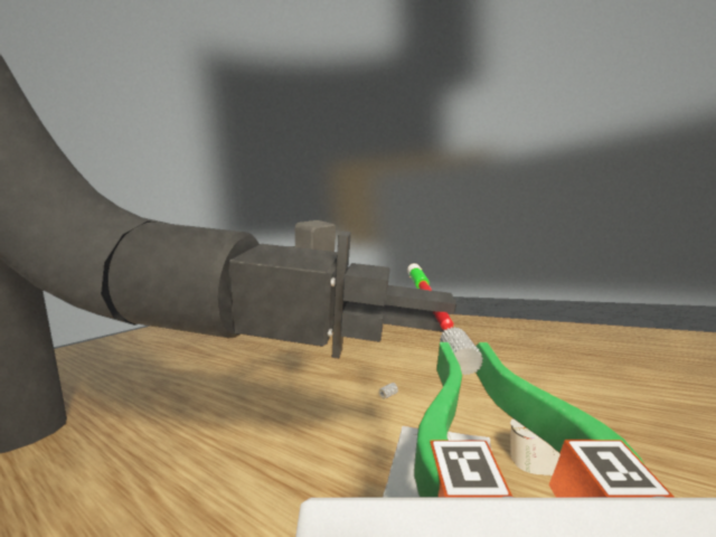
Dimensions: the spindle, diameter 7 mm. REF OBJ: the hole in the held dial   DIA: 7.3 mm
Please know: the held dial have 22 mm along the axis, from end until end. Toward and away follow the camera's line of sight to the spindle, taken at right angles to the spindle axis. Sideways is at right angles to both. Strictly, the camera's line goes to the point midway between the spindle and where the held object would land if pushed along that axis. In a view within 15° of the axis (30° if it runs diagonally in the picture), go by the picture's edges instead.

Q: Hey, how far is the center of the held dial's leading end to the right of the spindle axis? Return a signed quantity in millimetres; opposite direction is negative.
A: -1.5
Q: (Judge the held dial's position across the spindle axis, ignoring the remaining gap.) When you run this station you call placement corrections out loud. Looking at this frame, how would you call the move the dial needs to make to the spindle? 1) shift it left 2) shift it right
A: 2
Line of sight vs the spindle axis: 34°
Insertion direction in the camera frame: [-0.01, -0.34, 0.94]
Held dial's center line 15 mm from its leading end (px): [462, 353]
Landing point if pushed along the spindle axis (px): [445, 326]
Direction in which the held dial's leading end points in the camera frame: [0.04, -0.25, 0.97]
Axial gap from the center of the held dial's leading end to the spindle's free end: 13.8 mm
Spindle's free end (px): [448, 326]
